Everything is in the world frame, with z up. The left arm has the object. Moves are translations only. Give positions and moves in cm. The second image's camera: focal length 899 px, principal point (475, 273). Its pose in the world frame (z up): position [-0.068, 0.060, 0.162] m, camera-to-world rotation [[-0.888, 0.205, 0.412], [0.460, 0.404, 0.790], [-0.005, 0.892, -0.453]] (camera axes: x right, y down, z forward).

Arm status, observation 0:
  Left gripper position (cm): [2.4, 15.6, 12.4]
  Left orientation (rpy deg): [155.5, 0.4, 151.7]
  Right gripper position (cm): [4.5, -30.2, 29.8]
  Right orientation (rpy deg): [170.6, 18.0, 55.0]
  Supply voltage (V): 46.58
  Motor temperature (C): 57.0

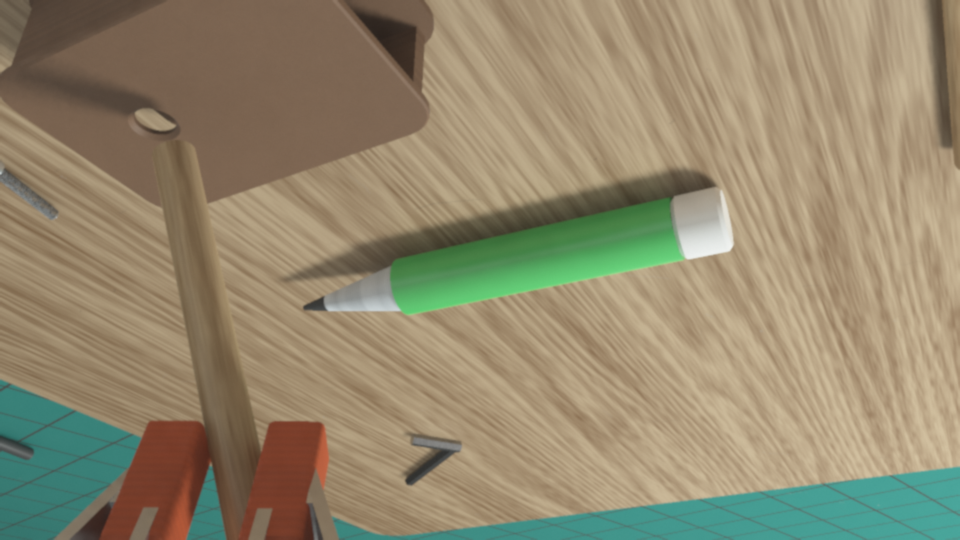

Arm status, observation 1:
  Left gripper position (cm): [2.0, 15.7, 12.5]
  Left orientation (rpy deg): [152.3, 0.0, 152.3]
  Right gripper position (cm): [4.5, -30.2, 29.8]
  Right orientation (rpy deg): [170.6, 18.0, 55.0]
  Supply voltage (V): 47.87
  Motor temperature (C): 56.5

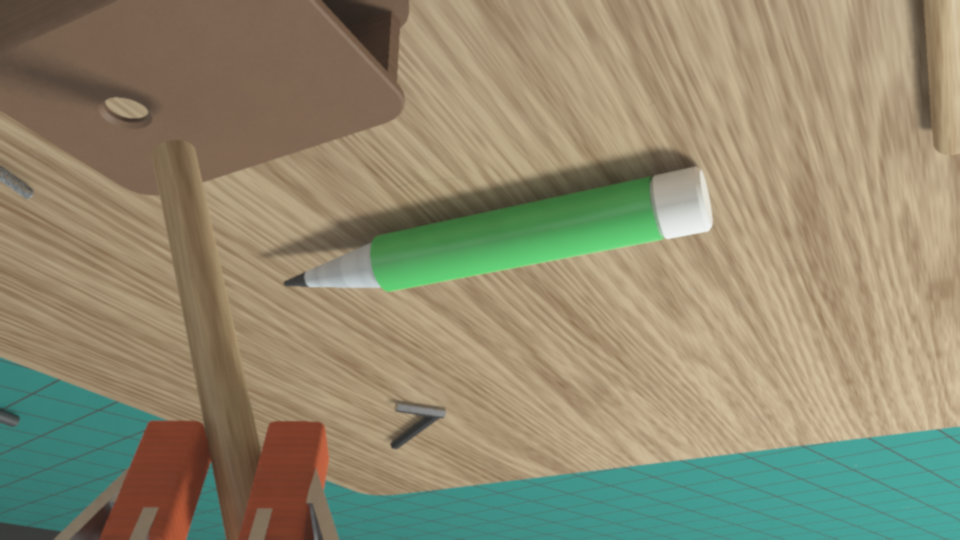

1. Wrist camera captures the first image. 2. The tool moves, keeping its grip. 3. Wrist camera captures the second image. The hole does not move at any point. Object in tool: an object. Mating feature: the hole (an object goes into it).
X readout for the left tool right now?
2.0 cm
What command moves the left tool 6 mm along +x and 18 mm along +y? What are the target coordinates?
[2.6, 17.5, 12.5]
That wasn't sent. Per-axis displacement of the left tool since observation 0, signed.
[-0.4, 0.1, 0.1]
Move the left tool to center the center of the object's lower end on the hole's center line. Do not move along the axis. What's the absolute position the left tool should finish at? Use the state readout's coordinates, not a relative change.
[2.9, 15.3, 12.5]
